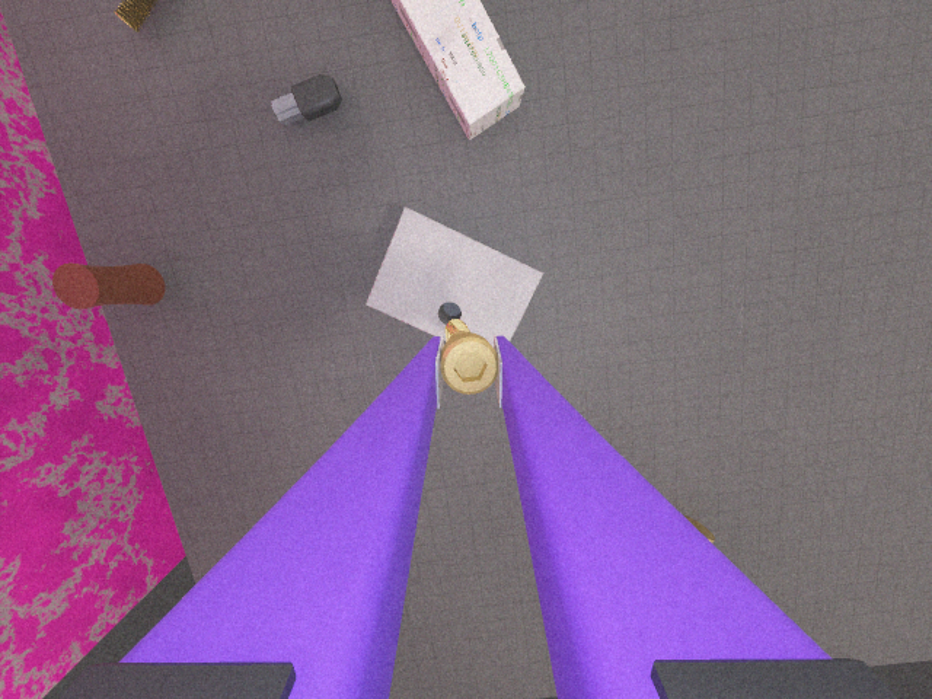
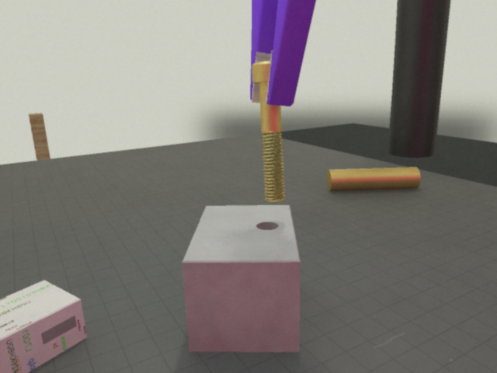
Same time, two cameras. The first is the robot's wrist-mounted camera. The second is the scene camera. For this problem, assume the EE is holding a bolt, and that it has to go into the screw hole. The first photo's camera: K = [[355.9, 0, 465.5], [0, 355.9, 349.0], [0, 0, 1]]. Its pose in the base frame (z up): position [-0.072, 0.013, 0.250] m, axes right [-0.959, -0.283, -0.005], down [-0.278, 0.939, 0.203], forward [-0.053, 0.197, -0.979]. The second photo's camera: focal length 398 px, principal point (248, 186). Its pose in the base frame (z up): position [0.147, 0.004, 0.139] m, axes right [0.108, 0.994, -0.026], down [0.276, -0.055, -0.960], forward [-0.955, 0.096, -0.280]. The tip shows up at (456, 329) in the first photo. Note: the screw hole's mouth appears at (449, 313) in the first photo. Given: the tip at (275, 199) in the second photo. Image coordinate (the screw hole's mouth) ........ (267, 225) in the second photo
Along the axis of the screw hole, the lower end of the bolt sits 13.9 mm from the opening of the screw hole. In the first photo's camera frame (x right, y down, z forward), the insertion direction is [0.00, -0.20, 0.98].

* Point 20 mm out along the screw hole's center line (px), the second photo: (266, 193)
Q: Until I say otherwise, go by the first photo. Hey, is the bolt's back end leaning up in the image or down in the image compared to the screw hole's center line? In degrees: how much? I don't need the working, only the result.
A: 0°
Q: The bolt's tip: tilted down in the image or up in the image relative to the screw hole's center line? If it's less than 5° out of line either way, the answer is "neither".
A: neither
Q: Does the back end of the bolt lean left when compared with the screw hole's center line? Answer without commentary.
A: No
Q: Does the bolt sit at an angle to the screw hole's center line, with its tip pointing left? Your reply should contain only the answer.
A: Yes
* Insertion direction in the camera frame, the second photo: [0.03, 0.96, 0.28]
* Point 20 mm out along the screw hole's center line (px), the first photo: (447, 317)
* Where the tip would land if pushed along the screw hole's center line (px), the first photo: (456, 326)
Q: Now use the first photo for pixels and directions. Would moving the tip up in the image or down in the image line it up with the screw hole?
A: Up
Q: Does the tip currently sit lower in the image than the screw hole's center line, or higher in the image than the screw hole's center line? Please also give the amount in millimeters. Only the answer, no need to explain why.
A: Lower, 7.1 mm
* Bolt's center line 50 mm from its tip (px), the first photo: (463, 349)
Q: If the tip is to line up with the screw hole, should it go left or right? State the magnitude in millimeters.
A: Left, 4.0 mm
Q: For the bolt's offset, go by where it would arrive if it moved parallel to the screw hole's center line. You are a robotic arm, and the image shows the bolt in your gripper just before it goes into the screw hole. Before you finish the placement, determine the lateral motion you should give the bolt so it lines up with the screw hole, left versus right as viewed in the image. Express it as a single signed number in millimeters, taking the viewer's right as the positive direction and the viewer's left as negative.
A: -4.0 mm
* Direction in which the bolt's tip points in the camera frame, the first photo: [-0.08, -0.20, 0.98]
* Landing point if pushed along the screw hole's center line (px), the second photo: (275, 221)
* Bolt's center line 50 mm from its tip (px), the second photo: (270, 113)
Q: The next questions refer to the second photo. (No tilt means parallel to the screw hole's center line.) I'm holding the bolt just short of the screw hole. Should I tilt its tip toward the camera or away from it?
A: Away from the camera.
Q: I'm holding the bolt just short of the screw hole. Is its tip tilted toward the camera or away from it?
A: Toward the camera.
